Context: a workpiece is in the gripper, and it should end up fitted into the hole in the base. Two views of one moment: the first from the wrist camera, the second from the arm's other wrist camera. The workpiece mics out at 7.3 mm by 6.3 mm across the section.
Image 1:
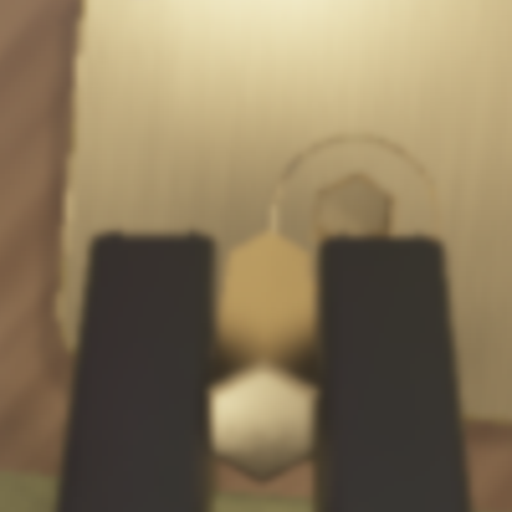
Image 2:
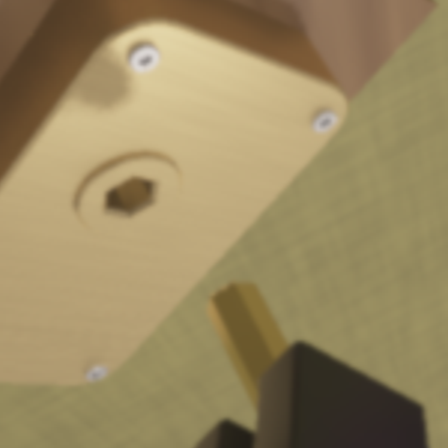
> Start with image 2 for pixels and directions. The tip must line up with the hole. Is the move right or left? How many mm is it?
Left, 6.2 mm

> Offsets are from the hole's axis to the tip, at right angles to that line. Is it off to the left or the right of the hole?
right

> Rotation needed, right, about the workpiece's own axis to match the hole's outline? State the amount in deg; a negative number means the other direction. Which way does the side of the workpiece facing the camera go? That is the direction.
+4

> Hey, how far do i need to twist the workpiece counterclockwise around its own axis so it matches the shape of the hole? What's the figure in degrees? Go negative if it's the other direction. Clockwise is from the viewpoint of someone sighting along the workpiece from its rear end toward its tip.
-4

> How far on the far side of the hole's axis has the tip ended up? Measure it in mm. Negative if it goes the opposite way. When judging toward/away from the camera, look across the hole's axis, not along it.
-5.2

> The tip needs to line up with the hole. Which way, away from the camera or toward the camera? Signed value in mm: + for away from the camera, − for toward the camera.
+5.2

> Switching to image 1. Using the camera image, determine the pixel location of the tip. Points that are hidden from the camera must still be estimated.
[269, 274]

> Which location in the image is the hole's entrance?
[355, 220]

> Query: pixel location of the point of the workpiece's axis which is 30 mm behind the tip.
[265, 378]

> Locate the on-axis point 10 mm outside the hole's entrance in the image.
[360, 242]

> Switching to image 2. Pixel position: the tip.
[230, 295]

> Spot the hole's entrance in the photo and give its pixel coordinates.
[131, 197]

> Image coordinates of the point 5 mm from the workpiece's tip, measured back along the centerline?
[246, 326]

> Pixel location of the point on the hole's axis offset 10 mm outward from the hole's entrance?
[155, 250]

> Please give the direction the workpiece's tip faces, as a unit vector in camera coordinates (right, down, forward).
[-0.43, -0.76, 0.49]

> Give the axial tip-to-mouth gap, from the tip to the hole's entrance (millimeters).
24.5 mm

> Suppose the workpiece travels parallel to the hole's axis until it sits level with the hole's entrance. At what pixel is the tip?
[161, 158]

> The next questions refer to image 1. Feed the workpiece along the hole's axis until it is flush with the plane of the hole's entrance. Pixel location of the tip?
[270, 216]

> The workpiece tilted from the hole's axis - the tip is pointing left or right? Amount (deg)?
0°
